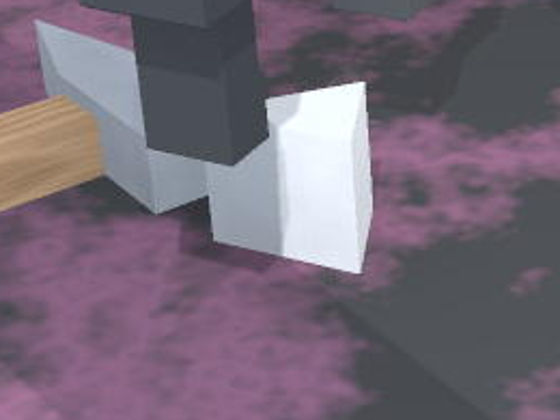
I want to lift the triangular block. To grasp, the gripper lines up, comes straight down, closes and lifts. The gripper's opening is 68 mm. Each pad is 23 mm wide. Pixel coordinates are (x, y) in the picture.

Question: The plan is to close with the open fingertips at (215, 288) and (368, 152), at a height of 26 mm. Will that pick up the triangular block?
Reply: No.
